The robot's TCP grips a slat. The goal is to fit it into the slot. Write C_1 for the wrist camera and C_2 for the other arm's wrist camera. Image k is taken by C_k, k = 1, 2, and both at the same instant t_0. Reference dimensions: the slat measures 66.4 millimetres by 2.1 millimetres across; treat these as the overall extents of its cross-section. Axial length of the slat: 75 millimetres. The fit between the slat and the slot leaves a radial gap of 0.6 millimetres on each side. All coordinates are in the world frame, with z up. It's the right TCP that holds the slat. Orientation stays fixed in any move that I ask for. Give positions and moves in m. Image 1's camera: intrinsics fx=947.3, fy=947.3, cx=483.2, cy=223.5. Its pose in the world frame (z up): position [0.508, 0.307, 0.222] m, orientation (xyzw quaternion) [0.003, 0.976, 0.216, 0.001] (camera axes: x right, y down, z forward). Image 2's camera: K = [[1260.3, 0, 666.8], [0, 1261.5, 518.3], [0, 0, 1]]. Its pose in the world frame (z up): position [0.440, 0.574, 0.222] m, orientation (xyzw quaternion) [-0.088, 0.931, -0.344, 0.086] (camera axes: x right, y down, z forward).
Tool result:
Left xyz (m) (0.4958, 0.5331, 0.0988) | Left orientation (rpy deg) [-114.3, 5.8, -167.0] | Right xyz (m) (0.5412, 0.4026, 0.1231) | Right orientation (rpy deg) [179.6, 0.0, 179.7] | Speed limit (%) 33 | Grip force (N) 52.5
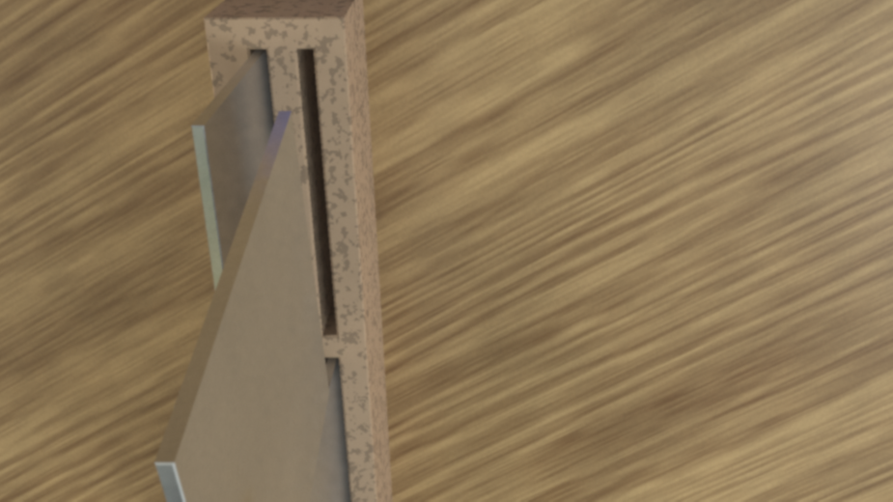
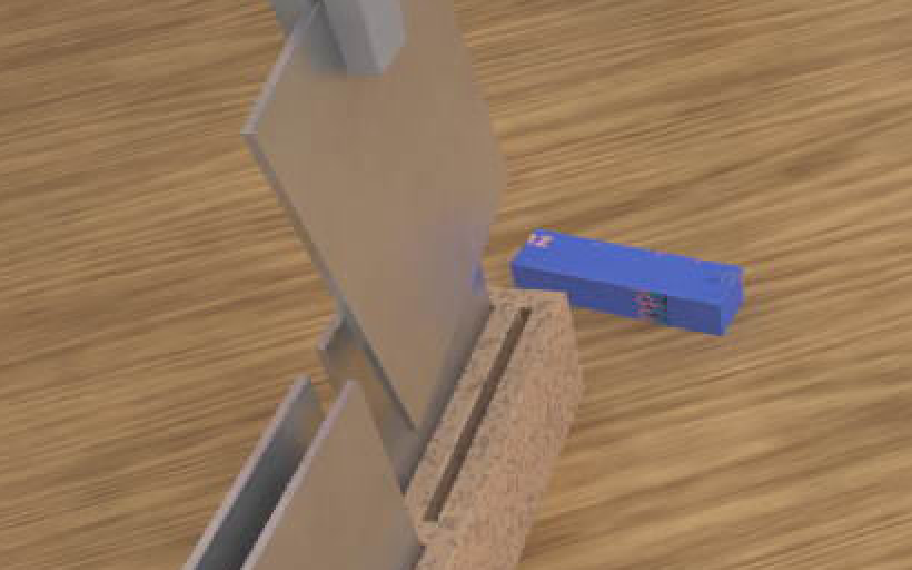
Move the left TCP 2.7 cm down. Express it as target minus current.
(0.0000, 0.0000, -0.0270)
